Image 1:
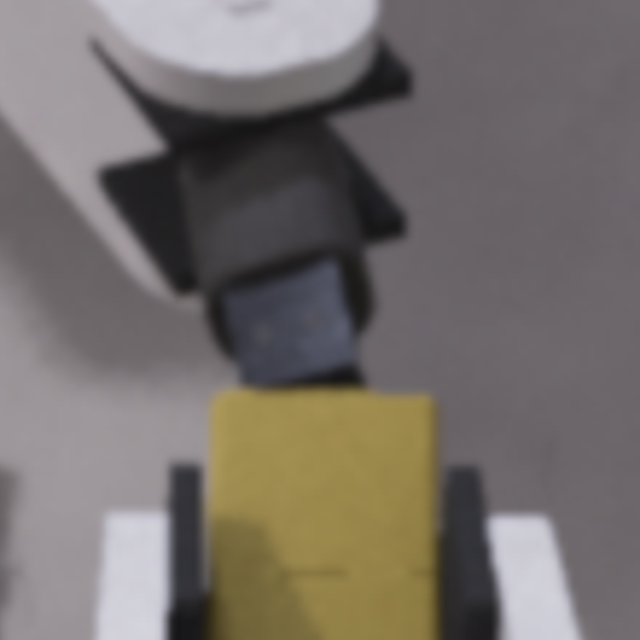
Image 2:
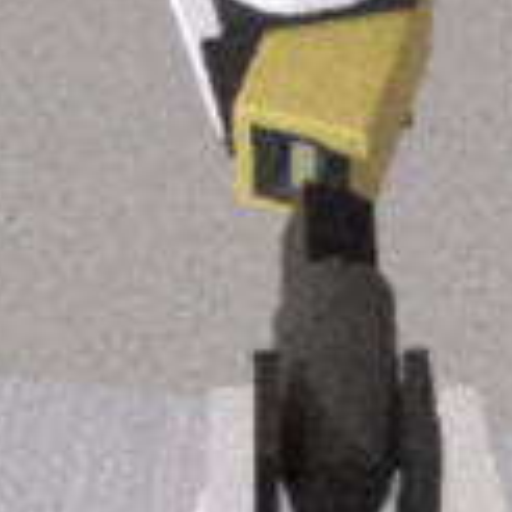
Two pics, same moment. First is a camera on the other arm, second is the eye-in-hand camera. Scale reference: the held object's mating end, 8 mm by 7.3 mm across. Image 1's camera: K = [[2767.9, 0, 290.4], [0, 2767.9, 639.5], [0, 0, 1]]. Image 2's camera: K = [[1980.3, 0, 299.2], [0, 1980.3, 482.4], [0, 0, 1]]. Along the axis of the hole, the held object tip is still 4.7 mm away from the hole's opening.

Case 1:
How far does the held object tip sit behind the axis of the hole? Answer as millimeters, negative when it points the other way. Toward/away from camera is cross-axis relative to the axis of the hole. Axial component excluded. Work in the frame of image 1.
4.3

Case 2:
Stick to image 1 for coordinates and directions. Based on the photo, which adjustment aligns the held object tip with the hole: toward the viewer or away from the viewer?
toward

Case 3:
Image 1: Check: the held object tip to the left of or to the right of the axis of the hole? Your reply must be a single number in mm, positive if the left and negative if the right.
0.6

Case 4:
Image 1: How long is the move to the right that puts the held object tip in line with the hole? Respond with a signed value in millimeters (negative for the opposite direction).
0.6

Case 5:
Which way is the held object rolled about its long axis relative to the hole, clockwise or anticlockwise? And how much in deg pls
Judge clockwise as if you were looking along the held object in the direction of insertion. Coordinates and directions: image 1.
clockwise, 15.3°

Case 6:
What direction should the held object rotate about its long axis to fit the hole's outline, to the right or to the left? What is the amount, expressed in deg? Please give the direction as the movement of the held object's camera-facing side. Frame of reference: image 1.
right, 15.3°

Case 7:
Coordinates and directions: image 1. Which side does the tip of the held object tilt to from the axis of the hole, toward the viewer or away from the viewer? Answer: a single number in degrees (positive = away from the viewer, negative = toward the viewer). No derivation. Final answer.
-18.2

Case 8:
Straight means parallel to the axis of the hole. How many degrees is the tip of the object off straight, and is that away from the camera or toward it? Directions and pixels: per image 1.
18.2°, toward the camera

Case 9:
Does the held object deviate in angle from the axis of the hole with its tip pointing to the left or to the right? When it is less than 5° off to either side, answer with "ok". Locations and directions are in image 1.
right

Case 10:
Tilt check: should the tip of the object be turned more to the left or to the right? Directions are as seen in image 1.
left

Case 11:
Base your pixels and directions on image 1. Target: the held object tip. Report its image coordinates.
[313, 420]

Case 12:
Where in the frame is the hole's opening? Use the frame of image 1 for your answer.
[321, 446]

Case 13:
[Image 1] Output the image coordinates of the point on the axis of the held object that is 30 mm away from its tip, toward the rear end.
[260, 165]

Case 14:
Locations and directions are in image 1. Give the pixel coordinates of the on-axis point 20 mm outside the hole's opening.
[324, 196]

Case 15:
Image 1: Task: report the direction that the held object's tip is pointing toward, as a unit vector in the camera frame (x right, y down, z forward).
[0.13, 0.69, -0.71]

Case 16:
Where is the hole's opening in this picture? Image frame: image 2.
[300, 171]

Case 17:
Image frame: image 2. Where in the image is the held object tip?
[328, 215]

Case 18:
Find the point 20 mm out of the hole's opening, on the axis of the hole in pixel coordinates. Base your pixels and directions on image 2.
[235, 331]

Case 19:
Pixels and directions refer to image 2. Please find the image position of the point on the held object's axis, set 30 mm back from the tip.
[339, 457]

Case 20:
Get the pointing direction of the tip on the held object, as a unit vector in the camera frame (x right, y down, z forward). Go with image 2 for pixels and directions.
[-0.02, -0.77, 0.64]

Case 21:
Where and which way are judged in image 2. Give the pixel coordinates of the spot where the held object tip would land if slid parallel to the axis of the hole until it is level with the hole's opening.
[343, 178]

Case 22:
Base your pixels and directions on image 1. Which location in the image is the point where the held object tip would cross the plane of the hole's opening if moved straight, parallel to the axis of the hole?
[313, 480]

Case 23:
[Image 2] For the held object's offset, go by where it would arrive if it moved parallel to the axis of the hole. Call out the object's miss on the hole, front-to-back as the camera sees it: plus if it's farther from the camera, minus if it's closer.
-1.4 mm

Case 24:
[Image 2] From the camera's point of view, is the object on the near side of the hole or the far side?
The near side.
